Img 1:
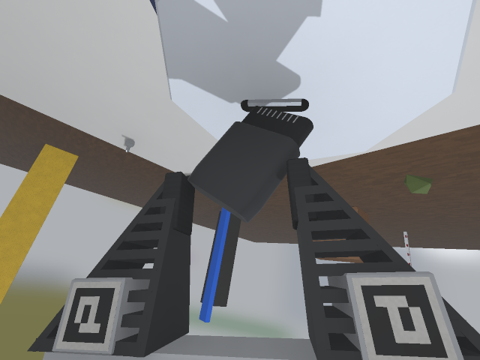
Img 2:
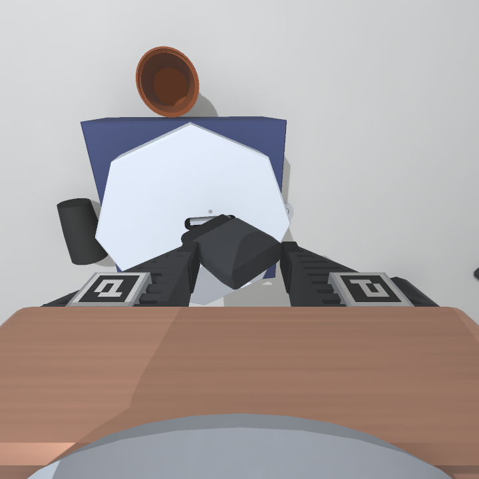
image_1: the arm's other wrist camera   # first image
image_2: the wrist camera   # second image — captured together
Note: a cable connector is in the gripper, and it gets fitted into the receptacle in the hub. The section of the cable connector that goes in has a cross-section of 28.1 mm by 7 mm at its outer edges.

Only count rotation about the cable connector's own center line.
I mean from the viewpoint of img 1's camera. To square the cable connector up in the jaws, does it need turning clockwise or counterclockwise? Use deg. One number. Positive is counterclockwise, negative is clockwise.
-10.4
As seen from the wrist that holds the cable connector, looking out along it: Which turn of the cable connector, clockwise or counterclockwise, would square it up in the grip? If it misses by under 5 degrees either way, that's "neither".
Clockwise
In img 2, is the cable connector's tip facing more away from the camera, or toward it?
Away
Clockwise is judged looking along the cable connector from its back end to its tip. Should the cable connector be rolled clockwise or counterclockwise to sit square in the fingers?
Clockwise
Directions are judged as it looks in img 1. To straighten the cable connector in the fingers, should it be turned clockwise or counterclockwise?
Clockwise
